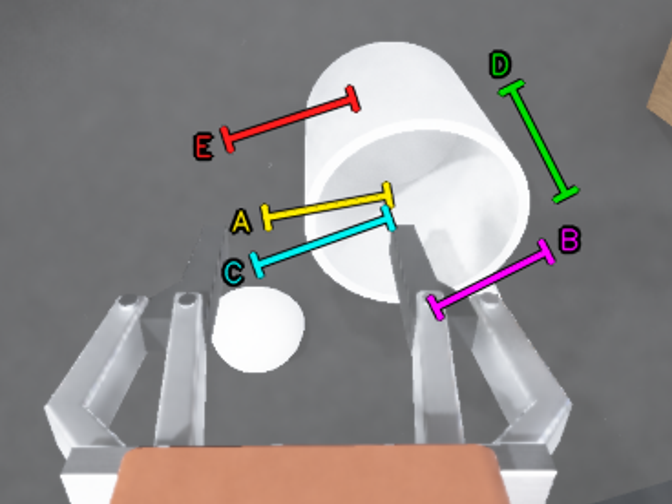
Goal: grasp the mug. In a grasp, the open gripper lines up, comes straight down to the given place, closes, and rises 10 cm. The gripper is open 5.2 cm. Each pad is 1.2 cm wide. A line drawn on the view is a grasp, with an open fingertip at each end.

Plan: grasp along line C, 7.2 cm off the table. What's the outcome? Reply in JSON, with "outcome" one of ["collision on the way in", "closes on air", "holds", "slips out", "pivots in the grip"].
{"outcome": "holds"}
